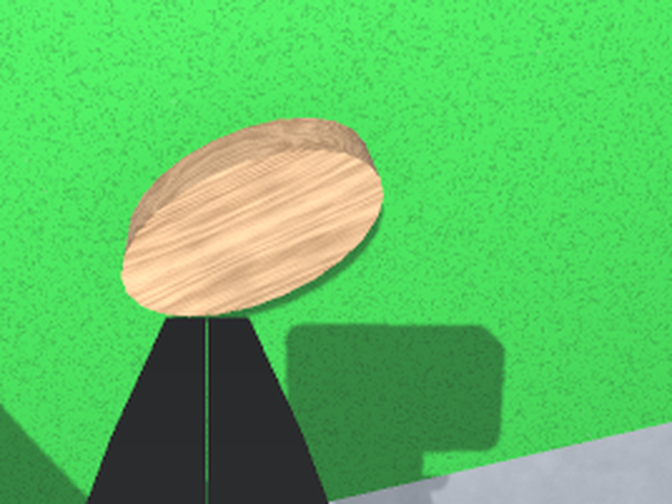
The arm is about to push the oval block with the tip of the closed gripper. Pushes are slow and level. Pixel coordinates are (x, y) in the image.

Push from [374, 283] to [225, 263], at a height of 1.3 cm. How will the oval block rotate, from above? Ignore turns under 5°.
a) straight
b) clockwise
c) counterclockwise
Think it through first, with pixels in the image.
In the image, it goes mostly left.
The center of mass is at [248, 217].
The push's line passes below the center of mass.
Pushing left, below the center of mass, turns it clockwise.
Answer: b
